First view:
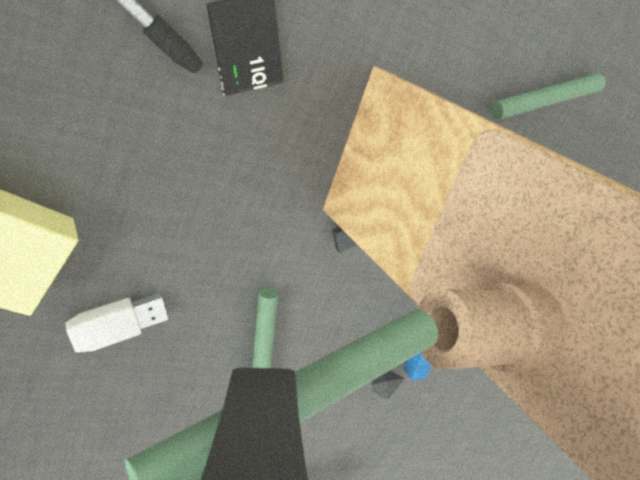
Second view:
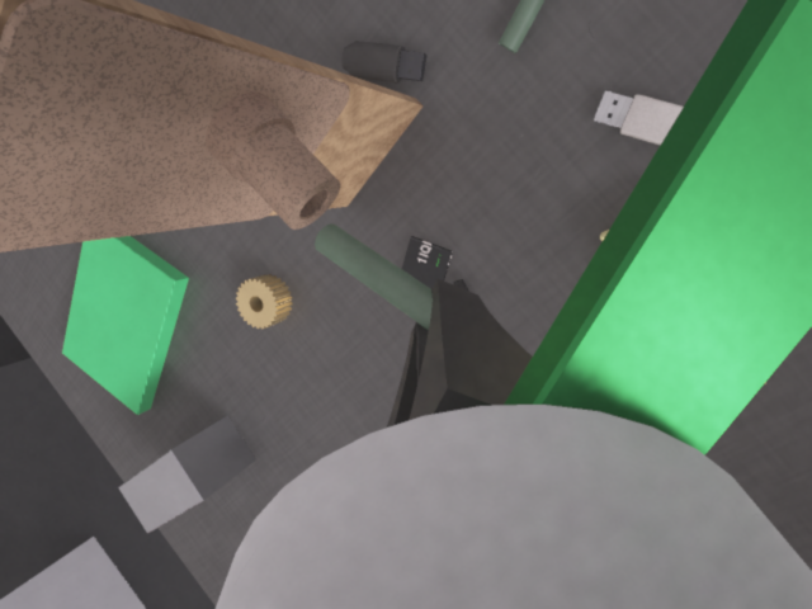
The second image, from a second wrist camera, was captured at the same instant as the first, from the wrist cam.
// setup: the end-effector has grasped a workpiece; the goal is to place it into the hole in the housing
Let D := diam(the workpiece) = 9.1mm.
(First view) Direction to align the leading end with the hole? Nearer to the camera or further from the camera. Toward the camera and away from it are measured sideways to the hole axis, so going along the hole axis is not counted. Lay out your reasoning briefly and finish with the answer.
The first view: leading end at (423, 327), hole at (441, 328)
The second view: leading end at (326, 237), hole at (315, 204)
Let g be the gap along the axis, d the offset away from the first view's camera, and s the offset downward in the first view
s ≈ -0.4 mm
In the first view it looks 4.1 mm out along the axis: 0.71 g + 0.71 d = 4.1
In the second view it looks -4.1 mm across the axis (right is positive): 0.9 d + 0.44 s = -4.1
Solving: g = 10.1 mm, d = -4.4 mm
Answer: Further
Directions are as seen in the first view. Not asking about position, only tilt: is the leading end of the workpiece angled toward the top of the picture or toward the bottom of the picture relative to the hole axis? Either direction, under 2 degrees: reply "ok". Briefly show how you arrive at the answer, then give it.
Leading end at (423, 327)
50 mm back along its center line: (234, 431)
If it were straight, that would be at (220, 332)
The difference has a component of 100.7 px toward the bottom of the picture
At about 5.66 px/mm, that's 100.7 / 5.66 = 17.8 mm
Its tail end leans asin(17.8 / 50) = 21° that way, so its leading end points toward the top of the picture
Answer: Up
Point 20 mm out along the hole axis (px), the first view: (378, 330)
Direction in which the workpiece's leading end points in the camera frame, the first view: [0.78, -0.29, 0.55]
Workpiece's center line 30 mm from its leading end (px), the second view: (403, 291)
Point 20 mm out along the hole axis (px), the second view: (361, 253)
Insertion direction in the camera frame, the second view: [-0.69, -0.72, 0.11]
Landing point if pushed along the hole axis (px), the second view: (303, 213)
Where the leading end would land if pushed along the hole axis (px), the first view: (454, 326)
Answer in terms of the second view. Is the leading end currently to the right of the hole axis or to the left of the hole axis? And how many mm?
Left, 4.2 mm
